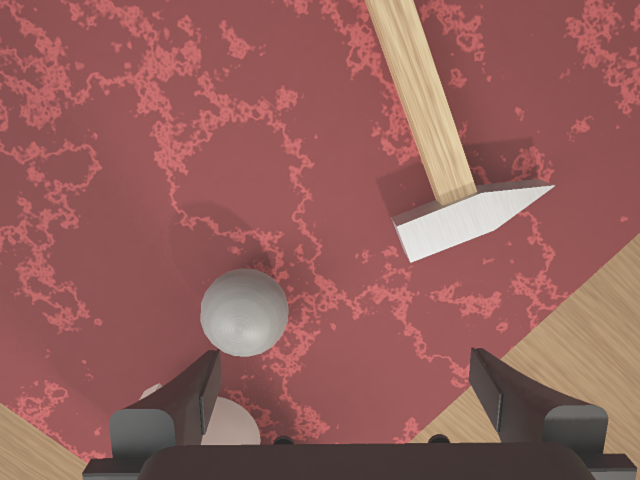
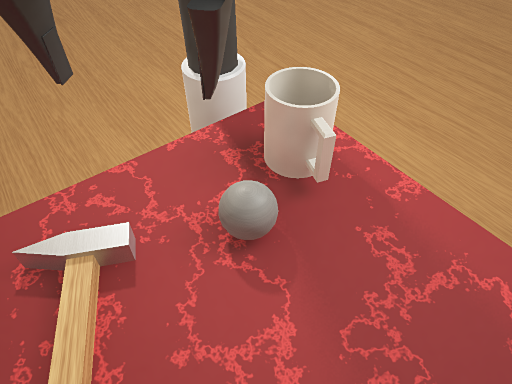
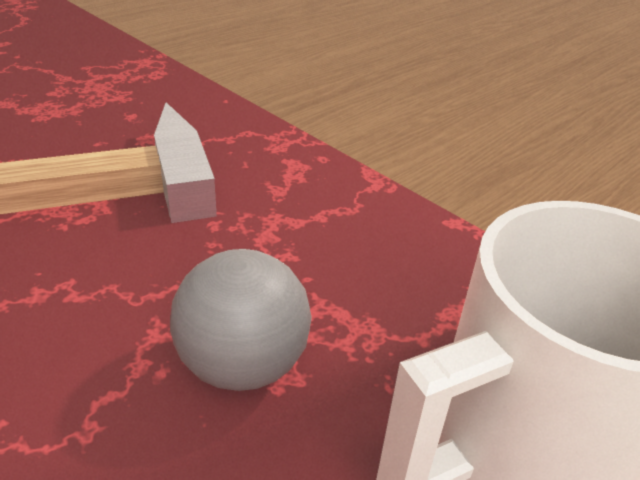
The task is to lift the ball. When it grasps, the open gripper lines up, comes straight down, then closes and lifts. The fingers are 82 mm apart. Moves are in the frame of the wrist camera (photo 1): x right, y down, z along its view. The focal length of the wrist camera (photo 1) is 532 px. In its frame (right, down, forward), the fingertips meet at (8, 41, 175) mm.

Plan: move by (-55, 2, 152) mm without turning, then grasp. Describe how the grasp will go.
It's held firmly, and lifts cleanly.

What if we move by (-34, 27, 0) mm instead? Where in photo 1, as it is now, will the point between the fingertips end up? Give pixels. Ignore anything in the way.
(243, 446)

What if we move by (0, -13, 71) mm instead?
(338, 299)
